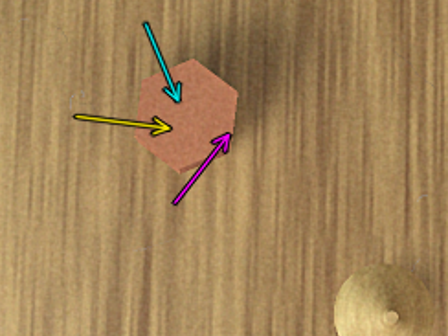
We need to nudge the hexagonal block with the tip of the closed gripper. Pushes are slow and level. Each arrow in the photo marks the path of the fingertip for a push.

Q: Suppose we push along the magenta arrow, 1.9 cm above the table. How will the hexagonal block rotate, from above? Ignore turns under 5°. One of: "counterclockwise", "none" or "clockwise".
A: counterclockwise
